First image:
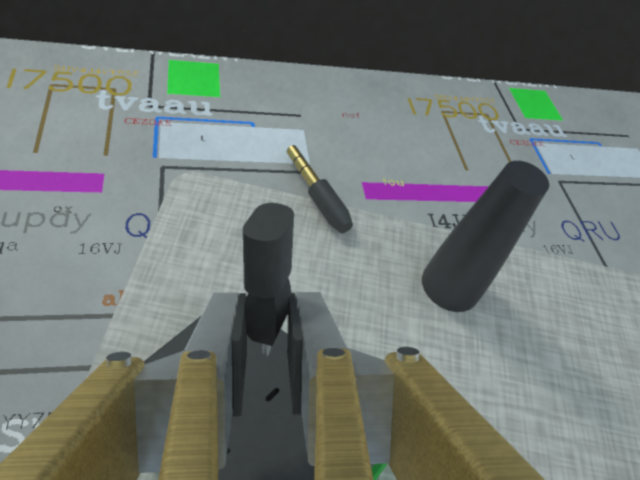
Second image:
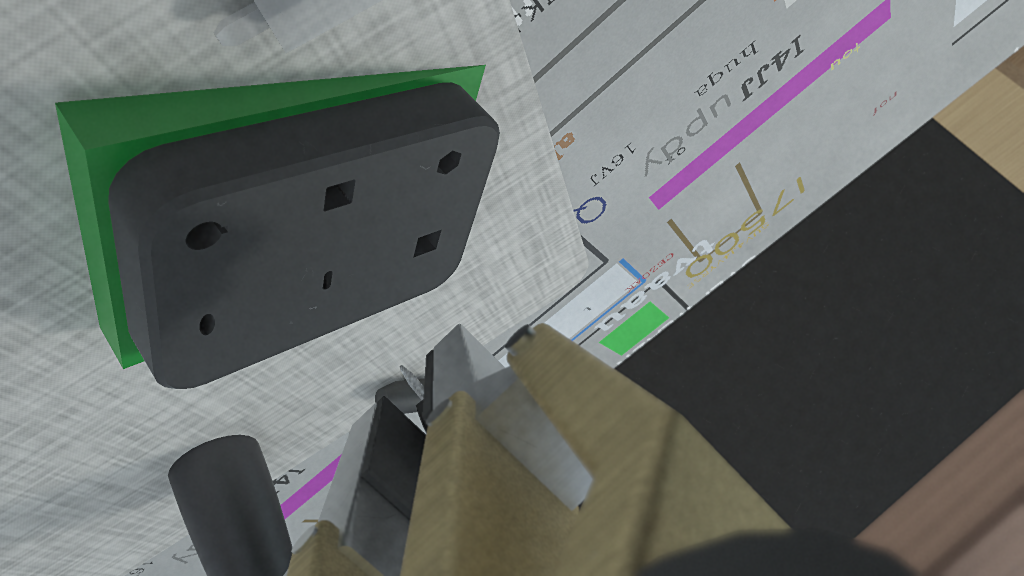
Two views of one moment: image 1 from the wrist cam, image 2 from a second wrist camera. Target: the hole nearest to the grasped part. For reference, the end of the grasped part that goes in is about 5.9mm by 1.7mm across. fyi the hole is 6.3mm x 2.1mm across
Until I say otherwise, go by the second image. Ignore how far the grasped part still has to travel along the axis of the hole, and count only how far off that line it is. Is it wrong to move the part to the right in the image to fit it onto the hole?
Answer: Yes
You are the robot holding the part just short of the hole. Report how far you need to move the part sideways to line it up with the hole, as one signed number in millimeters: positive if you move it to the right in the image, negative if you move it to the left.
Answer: -1.4 mm
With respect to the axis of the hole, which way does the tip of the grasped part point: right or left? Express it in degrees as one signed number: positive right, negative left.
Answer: -2.2
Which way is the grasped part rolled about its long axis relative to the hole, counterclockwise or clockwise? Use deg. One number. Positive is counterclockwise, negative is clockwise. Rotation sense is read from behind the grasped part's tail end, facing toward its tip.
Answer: 22.3
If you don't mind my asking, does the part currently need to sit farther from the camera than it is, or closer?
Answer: farther
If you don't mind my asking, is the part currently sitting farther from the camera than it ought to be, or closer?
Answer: closer
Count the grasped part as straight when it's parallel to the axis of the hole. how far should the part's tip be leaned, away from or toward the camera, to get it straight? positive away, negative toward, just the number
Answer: +8.7°
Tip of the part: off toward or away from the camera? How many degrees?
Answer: Toward, 8.7°
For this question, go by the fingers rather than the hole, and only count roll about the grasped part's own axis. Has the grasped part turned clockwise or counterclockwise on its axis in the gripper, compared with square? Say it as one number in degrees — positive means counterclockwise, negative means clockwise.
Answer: -20.7
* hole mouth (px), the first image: [272, 394]
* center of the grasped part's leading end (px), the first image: [267, 354]
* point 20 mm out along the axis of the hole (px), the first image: [273, 364]
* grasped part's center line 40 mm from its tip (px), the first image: [268, 252]
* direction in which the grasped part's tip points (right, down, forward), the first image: [-0.07, 0.79, 0.60]
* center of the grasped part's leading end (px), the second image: [401, 367]
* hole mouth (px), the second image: [327, 280]
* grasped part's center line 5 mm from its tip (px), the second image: [415, 384]
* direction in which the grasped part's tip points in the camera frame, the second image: [-0.65, -0.72, 0.25]
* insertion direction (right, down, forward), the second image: [-0.61, -0.69, 0.39]
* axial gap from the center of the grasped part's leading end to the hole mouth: 29.6 mm
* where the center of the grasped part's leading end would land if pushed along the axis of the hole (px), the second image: [328, 271]
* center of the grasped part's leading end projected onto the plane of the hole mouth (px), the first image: [266, 400]
